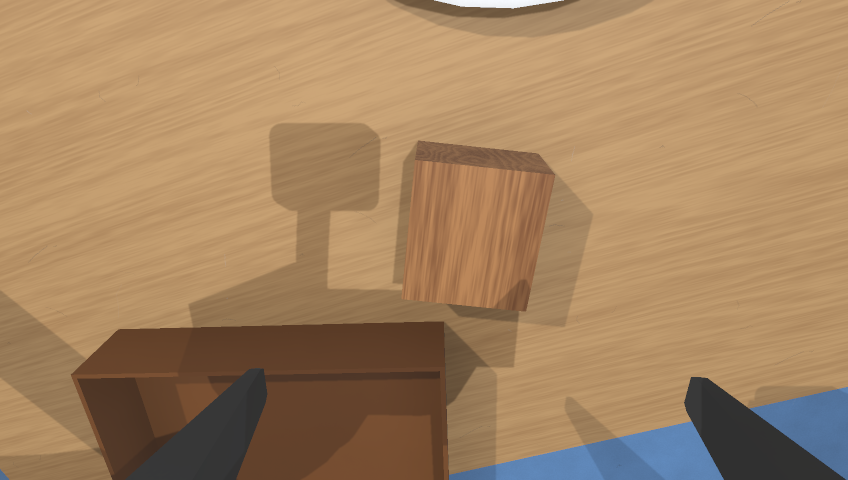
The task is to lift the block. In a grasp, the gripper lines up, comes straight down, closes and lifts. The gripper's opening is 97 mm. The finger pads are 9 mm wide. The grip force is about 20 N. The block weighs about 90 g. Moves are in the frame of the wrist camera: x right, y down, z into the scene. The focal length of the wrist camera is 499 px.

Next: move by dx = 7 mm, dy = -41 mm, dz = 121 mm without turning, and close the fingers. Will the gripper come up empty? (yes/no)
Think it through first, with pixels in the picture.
Open fingertips: (361, 222) and (567, 225)
Their height above the table: 22 mm
Way in: clear.
The fingers overlap it by 16 mm from their tips.
Width at the pads: 59 mm
Once gripped, the pads press on it about 5° from head-on.
Weight: about 90 g
Center of mass: (471, 224), 1 mm horizontally from the middle of where it's gripped
The pads can hold that.
Answer: no

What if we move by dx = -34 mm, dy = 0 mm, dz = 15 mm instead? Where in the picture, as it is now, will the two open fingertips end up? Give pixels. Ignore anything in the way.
(154, 365) and (526, 372)

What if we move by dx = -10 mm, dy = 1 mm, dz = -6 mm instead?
(213, 394) and (656, 403)
